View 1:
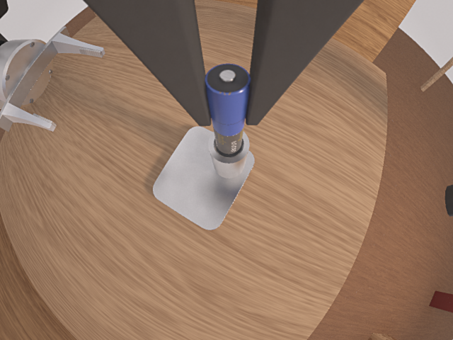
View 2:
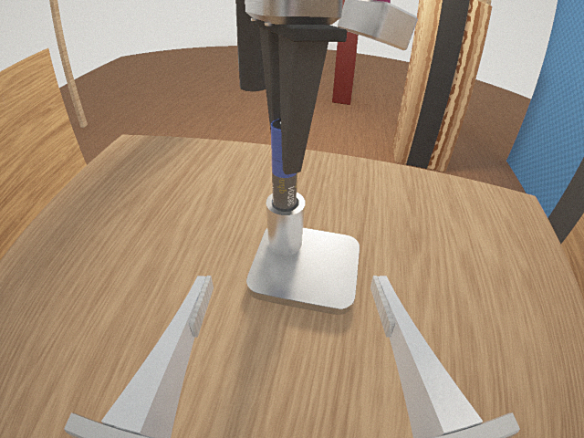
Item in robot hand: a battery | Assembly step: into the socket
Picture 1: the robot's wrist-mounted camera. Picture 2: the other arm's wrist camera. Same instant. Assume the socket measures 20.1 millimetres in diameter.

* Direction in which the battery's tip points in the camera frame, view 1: [0.01, 0.23, 0.97]
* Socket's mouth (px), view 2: [285, 202]
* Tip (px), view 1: [228, 142]
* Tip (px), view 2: [284, 201]
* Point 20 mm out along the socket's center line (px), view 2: [285, 181]
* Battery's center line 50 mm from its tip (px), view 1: [228, 99]
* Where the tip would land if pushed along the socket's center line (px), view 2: [284, 202]
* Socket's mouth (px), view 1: [228, 143]
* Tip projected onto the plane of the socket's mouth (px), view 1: [228, 142]
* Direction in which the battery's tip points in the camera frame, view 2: [-0.02, 0.72, 0.69]

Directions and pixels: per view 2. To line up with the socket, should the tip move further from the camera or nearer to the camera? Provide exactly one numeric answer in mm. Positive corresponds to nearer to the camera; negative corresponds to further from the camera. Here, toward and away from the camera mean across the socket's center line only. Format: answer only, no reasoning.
0
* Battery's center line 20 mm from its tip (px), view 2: [284, 180]
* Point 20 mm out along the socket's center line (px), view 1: [228, 130]

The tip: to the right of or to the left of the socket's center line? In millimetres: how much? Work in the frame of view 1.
0 mm

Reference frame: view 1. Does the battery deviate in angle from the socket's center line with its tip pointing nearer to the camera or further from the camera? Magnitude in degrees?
0°
